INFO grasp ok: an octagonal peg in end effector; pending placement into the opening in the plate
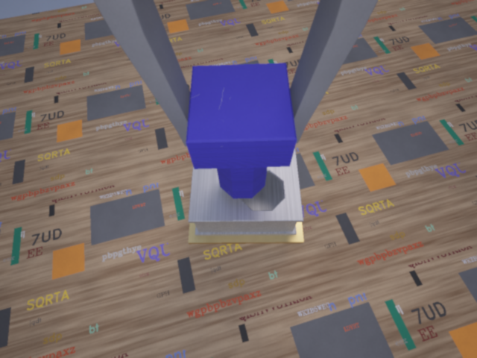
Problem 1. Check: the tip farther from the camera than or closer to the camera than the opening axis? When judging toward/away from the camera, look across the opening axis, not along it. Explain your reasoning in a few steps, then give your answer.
Tip at (242, 178), opening at (261, 189)
Gap along the axis ≈ 10.5 mm
Pushed straight in, it lands at (242, 183)
Its miss has a component of 5.0 px farther from the camera
Scale that way ≈ 1.03 px/mm
Offset = 5.0 / 1.03 = 4.9 mm
Answer: farther
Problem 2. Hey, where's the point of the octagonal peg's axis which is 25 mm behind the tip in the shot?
(241, 162)
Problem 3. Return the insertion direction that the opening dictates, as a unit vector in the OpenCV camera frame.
[0.02, 0.47, 0.88]
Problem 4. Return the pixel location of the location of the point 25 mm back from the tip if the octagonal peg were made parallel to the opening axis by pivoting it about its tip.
(241, 162)
